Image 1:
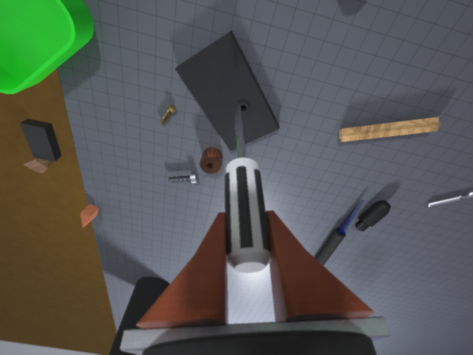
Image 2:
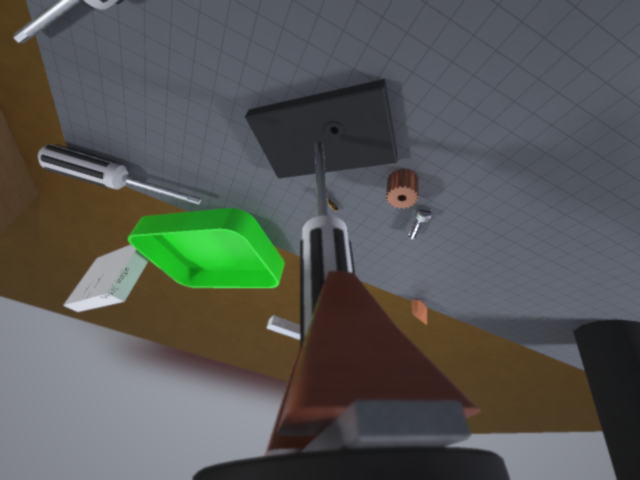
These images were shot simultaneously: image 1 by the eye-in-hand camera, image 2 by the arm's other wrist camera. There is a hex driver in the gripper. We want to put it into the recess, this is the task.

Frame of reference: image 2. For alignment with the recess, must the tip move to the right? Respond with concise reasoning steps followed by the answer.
Tip at [318, 145], recess at [334, 130]
Gap along the axis ≈ 11.0 mm
Pushed straight in, it lands at [322, 133]
Its miss has a component of 11.0 px to the left
Scale that way ≈ 1.73 px/mm
Offset = 11.0 / 1.73 = 6.4 mm
=> yes
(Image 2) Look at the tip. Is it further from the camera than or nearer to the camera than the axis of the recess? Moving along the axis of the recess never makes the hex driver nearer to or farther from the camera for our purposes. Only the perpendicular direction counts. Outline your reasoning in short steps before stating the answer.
Image 2: tip at [318, 145], recess at [334, 130]
Image 1: tip at [237, 105], recess at [243, 108]
Let g be the gap along the axis, d the offset away from image 2's camera, and s the offset to the right in image 2
s ≈ -6.4 mm
In image 2 it looks 9.6 mm out along the axis: 0.58 g + 0.81 d + 0.02 s = 9.6
In image 1 it looks -4.6 mm across the axis (right is positive): -1.0 d + 0.07 s = -4.6
Solving: g = 11.0 mm, d = 4.2 mm
=> further
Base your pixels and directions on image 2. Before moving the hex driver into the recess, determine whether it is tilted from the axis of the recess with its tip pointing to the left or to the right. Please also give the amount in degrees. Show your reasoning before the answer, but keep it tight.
Tip at [318, 145]
50 mm back along its center line: [323, 207]
If it were straight, that would be at [299, 210]
The difference has a component of 21.6 px to the right
At about 2.15 px/mm, that's 21.6 / 2.15 = 10.0 mm
Its tail end leans asin(10.0 / 50) = 12° that way, so its tip points to the left
=> left, 12°
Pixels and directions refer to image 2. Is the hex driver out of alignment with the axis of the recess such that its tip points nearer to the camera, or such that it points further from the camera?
further
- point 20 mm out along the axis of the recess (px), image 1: [242, 119]
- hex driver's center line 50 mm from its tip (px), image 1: [241, 152]
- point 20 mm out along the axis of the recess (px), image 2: [328, 152]
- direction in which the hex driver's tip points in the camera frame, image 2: [-0.04, -0.76, 0.65]
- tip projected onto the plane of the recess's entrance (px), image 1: [238, 100]
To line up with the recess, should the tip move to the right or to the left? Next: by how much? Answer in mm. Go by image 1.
right, 4.8 mm
